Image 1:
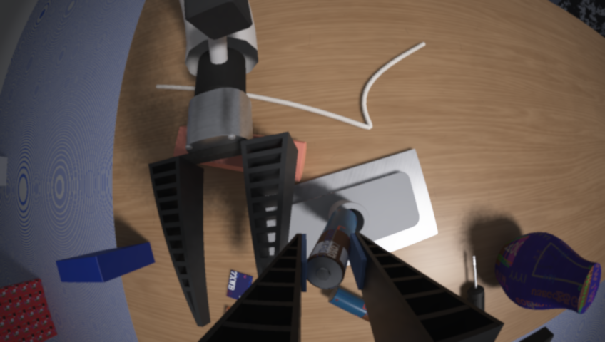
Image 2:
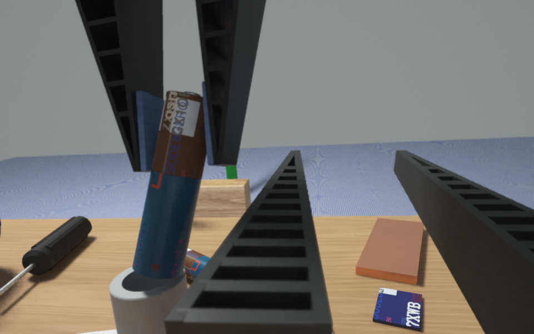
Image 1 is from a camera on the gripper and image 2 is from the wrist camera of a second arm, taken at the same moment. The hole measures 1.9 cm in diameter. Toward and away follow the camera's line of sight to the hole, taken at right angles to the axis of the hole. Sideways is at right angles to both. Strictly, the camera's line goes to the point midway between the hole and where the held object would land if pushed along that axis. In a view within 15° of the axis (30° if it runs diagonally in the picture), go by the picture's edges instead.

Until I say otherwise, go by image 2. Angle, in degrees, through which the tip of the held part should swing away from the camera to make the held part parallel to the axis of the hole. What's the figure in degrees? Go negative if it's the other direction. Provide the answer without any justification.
5
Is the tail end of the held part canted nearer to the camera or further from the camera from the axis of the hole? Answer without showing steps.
Further
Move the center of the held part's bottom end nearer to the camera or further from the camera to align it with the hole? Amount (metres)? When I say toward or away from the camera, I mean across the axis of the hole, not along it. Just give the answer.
Further, 0.0042 m
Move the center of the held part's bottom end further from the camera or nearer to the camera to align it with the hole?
Further
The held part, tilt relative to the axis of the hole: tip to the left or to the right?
Left
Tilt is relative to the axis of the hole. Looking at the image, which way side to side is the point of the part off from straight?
Left
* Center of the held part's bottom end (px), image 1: (343, 220)
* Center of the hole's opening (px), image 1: (350, 222)
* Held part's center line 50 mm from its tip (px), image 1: (330, 256)
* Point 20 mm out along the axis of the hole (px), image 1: (354, 226)
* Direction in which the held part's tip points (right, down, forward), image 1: [0.28, -0.17, 0.94]
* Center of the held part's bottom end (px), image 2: (158, 269)
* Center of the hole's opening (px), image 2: (148, 277)
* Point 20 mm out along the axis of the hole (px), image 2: (140, 228)
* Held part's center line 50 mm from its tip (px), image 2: (184, 137)
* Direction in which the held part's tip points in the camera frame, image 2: [-0.20, 0.98, 0.02]
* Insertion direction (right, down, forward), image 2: [0.06, 0.97, 0.22]
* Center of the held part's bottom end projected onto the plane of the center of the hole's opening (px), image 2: (159, 280)
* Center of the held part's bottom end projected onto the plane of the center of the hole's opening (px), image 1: (343, 220)
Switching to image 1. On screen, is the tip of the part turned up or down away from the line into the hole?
up
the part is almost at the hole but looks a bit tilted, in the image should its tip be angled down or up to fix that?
its tip should be angled down.
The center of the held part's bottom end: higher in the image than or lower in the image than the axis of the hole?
Higher
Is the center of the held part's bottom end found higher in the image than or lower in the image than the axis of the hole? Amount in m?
Higher, 0.0015 m
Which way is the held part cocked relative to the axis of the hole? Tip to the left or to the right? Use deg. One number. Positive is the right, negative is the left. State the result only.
13
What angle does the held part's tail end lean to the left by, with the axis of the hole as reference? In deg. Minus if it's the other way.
13
